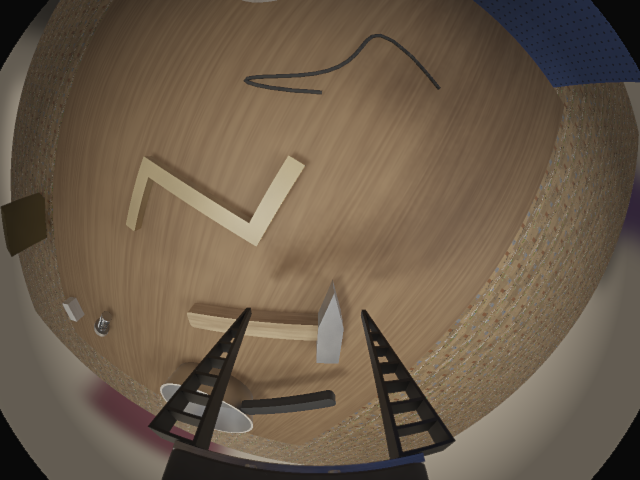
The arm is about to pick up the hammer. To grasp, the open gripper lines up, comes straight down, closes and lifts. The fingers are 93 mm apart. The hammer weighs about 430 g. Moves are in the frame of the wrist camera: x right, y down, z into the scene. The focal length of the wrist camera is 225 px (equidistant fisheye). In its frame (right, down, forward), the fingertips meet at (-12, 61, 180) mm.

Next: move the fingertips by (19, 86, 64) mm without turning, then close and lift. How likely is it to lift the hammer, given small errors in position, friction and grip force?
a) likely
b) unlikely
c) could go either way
b
